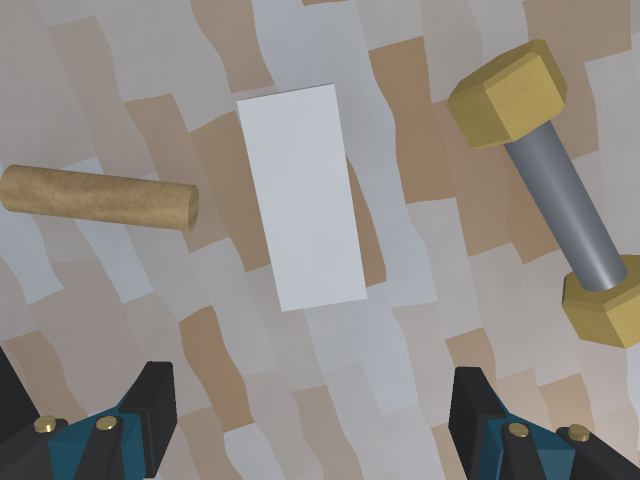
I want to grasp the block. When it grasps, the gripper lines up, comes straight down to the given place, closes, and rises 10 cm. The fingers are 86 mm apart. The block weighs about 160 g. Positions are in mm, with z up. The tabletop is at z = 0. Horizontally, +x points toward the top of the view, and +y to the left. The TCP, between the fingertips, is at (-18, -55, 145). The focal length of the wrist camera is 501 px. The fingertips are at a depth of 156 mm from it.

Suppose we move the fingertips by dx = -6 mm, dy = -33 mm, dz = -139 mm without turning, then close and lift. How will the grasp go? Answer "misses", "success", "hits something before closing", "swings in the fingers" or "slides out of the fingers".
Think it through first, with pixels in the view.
Open fingertips: (298, 256) and (447, 259)
Their height above the table: 6 mm
Way in: a finger hits the block at (296, 255).
Answer: hits something before closing

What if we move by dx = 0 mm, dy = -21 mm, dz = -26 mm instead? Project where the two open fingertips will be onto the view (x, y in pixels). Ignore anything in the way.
(254, 349) and (492, 353)

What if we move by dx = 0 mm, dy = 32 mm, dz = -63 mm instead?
(142, 304) and (341, 308)

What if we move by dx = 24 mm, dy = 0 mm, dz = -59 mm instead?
(209, 255) and (420, 259)
